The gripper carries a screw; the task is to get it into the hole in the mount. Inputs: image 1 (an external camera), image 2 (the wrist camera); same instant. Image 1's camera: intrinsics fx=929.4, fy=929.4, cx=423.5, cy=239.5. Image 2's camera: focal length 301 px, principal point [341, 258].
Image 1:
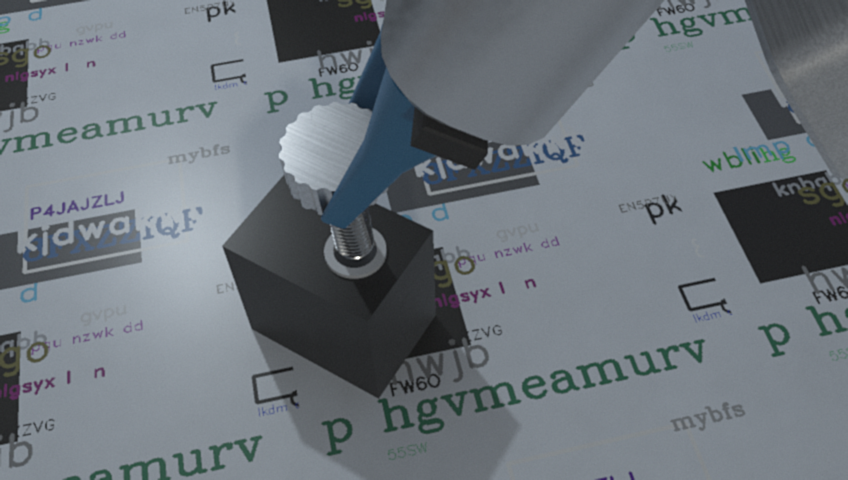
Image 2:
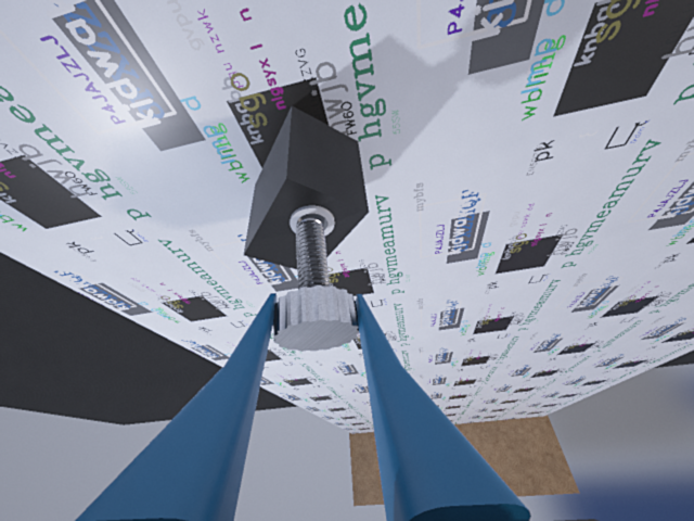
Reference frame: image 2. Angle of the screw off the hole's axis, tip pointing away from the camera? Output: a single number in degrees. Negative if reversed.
-1

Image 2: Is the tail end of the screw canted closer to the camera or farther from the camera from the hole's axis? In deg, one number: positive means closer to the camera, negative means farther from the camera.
-1

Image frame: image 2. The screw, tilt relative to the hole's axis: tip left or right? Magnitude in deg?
3 degrees left

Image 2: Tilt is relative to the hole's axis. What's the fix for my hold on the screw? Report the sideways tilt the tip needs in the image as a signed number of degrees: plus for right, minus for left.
3°
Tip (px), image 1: [355, 243]
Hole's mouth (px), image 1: [355, 249]
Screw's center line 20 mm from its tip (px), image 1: [347, 206]
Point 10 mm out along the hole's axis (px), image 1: [352, 230]
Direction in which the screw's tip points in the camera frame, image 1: [0.05, 0.53, 0.85]
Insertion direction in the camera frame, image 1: [0.02, 0.57, 0.82]
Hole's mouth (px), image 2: [312, 224]
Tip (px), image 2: [309, 227]
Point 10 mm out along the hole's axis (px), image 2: [312, 242]
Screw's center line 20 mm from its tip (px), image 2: [312, 266]
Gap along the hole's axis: 1.7 mm
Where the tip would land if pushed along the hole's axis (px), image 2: [309, 224]
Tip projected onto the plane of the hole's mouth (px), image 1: [355, 246]

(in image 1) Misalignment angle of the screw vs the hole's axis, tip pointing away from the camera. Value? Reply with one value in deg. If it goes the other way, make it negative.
3

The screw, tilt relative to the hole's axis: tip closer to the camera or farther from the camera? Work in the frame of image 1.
Farther
